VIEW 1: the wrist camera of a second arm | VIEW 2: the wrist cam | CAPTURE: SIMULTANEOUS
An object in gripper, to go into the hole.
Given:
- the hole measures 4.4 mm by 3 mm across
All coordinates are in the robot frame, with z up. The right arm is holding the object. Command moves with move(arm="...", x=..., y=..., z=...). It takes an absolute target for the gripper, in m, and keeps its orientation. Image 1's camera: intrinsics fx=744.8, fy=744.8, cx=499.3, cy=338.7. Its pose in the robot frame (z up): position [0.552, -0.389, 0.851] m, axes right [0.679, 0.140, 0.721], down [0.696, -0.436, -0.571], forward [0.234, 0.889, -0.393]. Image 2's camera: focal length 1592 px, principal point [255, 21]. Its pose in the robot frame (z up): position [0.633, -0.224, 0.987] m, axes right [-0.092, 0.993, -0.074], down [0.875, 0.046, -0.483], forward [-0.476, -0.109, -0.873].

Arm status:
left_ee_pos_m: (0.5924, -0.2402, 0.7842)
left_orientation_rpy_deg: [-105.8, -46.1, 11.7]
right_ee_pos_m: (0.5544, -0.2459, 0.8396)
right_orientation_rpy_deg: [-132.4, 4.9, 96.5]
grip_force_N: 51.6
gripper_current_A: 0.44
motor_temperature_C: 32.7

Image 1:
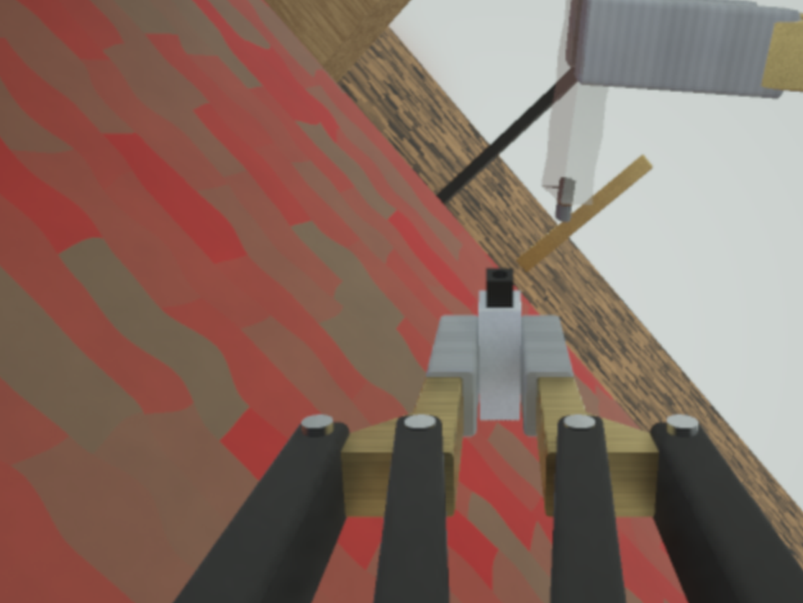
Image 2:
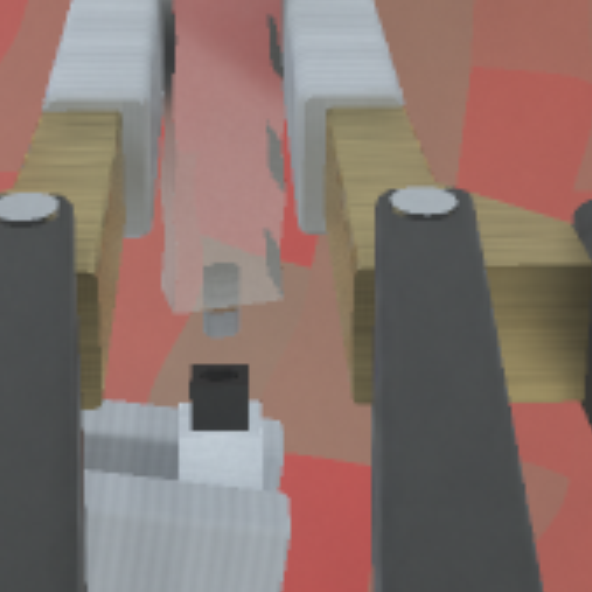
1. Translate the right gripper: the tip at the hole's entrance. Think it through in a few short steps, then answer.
Now at (0.5544, -0.2459, 0.8396)
Move by (0.0001, -0.0018, -0.0169)
x: 0.5544 + 0.0001 = 0.5545
y: -0.2459 - 0.0018 = -0.2477
z: 0.8396 - 0.0169 = 0.8227
Answer: move(arm="right", x=0.5545, y=-0.2477, z=0.8227)
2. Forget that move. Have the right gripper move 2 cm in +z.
move(arm="right", x=0.5544, y=-0.2459, z=0.8596)
